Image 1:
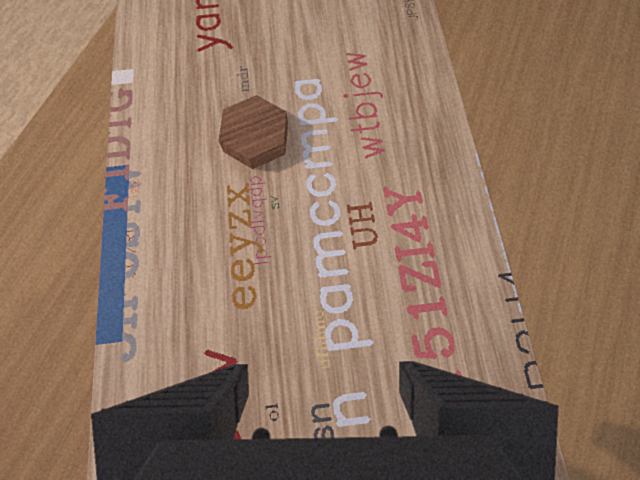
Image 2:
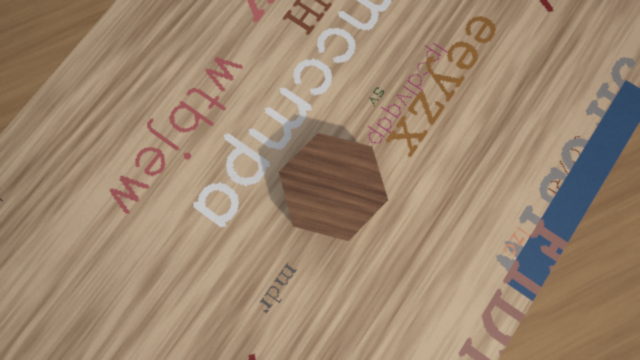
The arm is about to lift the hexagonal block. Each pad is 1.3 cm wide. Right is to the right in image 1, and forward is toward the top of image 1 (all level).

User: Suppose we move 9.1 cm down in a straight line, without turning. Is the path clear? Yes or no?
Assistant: No
